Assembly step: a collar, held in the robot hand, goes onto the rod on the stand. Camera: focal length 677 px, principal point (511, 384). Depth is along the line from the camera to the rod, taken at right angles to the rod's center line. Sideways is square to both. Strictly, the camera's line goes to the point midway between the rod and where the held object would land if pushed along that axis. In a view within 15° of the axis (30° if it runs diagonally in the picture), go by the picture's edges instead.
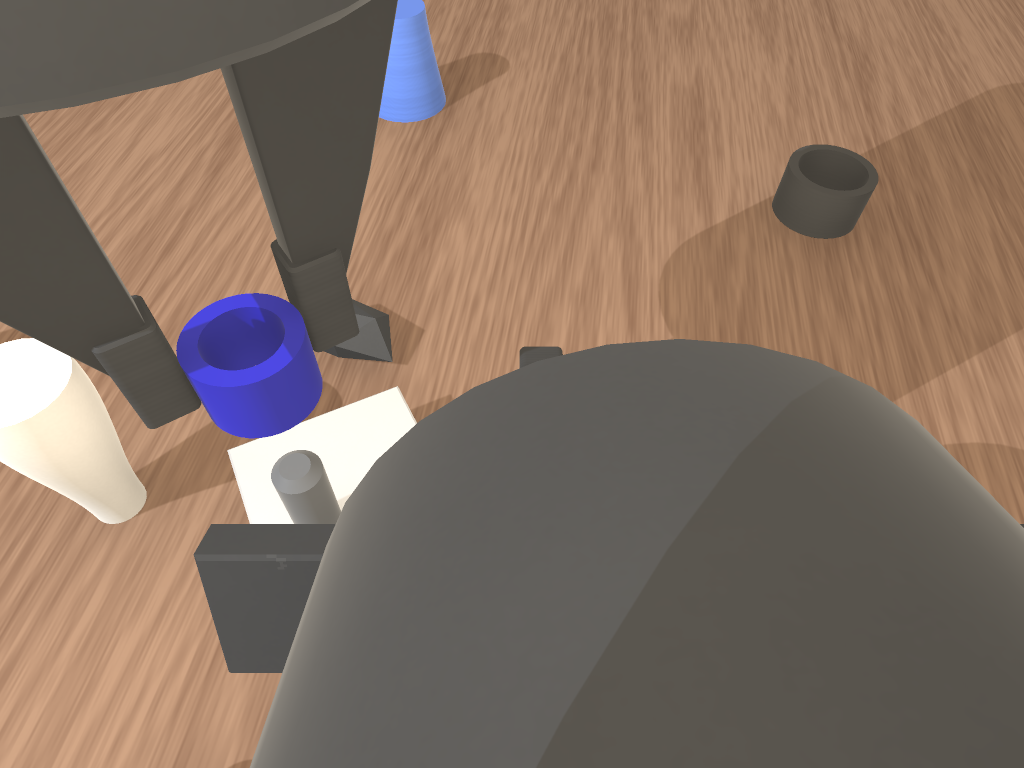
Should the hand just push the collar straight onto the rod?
Yes. It's lined up and straight, so guide it straight on.
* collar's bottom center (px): (265, 392)
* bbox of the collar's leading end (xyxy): [207, 349, 322, 439]
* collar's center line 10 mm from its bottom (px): (249, 354)
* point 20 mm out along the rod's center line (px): (268, 407)
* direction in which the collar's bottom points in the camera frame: [-0.02, 0.61, 0.79]
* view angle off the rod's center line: 34°
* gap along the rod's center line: 24 mm
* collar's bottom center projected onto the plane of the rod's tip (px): (298, 464)
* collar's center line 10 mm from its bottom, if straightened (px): (248, 354)
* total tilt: 0°
